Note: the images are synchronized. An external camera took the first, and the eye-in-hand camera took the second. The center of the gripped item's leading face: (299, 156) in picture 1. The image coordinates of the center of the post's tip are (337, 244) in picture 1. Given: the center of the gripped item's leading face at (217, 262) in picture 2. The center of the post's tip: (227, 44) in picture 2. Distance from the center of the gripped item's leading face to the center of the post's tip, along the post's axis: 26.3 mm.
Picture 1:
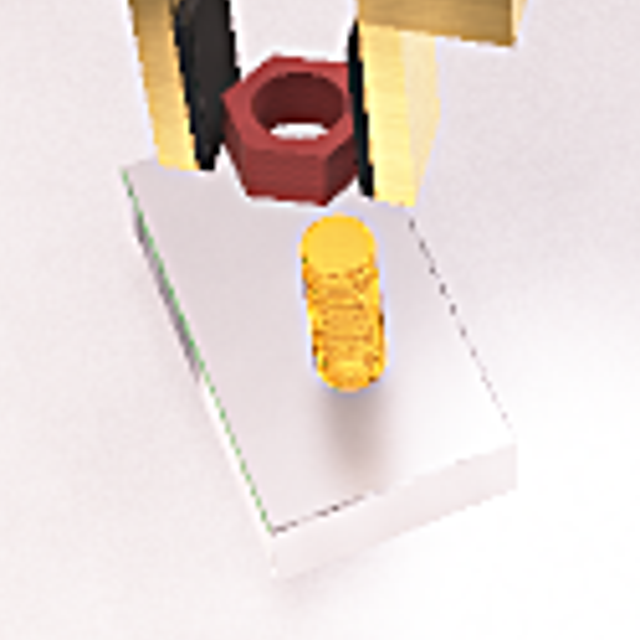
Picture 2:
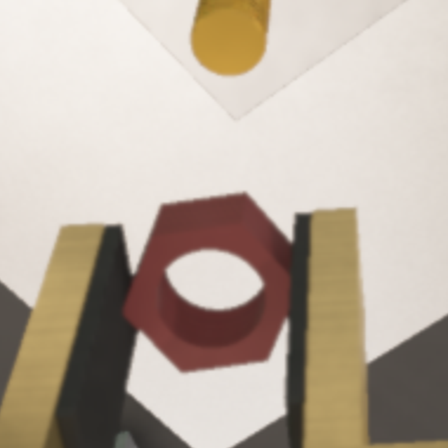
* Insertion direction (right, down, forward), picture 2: [-0.01, -0.48, 0.87]

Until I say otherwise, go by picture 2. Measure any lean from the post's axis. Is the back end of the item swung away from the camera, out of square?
No

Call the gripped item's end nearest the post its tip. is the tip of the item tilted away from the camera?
yes
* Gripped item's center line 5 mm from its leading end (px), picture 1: (298, 118)
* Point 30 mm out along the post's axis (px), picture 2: (200, 210)
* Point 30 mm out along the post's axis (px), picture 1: (316, 67)
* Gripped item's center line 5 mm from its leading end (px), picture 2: (212, 289)
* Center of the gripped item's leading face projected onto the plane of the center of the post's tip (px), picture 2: (237, 112)
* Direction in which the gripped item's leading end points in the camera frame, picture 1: [-0.09, 0.74, 0.67]
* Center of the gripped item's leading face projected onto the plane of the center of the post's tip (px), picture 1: (319, 308)

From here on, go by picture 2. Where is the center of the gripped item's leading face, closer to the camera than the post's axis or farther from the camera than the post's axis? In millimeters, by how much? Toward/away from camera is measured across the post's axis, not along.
Farther, 7.7 mm
